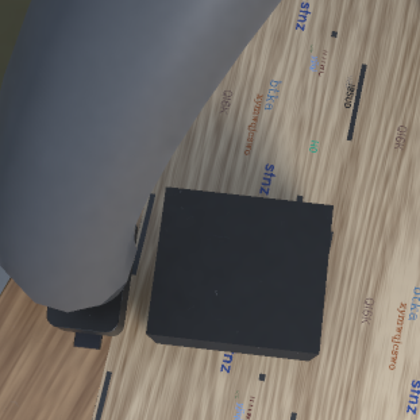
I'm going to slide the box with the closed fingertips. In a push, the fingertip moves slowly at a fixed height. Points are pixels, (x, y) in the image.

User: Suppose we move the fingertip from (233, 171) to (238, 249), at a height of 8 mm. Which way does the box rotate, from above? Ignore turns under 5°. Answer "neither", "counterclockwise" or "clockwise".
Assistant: neither
